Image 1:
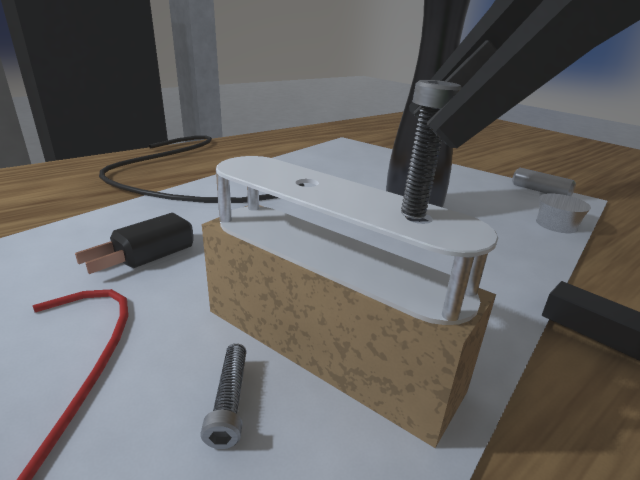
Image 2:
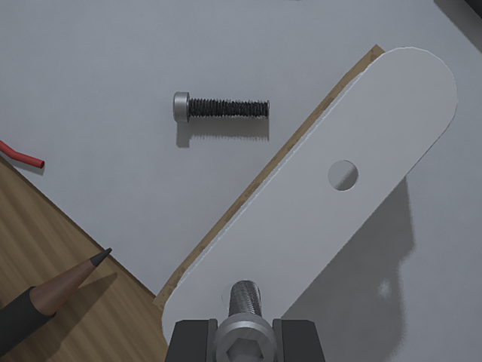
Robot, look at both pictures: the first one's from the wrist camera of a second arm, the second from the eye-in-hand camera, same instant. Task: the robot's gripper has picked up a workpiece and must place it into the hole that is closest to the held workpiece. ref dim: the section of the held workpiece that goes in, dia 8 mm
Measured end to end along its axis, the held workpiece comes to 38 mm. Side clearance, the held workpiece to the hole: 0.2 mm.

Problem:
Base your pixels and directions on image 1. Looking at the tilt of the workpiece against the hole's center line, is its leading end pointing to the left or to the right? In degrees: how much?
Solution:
Left, 2 degrees
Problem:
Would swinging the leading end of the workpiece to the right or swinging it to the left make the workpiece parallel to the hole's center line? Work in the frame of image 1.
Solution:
Right
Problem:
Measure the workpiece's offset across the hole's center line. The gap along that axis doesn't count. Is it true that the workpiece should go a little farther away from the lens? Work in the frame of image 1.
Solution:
No
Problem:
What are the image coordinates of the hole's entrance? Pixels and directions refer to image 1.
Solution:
(418,217)
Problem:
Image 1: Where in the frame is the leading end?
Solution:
(413,213)
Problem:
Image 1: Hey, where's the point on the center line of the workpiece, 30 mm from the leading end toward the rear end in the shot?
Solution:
(433,115)
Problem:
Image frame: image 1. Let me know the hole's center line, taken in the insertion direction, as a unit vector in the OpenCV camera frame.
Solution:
[-0.04, 0.88, 0.47]
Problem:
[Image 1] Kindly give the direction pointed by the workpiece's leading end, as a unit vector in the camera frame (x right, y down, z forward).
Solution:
[-0.08, 0.88, 0.47]
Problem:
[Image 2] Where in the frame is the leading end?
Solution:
(245,292)
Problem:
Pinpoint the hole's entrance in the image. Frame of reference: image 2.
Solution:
(237,297)
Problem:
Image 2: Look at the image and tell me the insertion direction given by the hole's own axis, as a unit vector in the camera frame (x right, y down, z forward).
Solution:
[0.00, -0.02, 1.00]
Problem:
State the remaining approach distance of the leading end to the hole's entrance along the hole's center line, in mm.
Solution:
0.3 mm
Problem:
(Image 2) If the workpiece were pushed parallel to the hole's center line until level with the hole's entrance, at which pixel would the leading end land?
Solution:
(245,292)
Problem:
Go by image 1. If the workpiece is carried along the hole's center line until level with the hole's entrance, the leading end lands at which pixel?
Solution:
(412,214)
